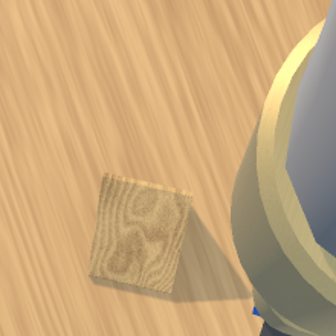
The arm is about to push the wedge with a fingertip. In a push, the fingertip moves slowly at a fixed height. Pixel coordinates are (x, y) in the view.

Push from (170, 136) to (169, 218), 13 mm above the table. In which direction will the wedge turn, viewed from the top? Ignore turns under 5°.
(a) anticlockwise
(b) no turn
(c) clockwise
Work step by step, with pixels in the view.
In the view, it goes mostly down.
The center of mass is at (141, 224).
The push's line passes right of the center of mass.
Pushing down, right of the center of mass, turns it clockwise.
Answer: c
